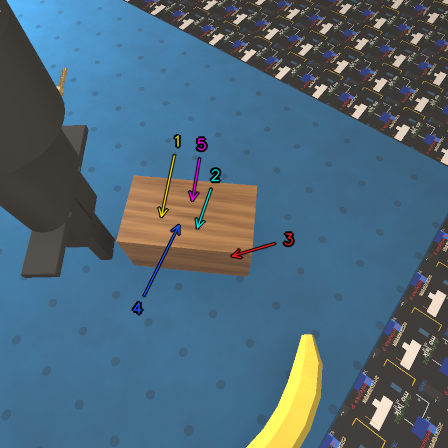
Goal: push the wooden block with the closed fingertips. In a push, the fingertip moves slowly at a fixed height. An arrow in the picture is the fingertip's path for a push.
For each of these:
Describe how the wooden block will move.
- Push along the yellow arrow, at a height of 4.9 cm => It slides, and turns counterclockwise by about 35° (seen from above).
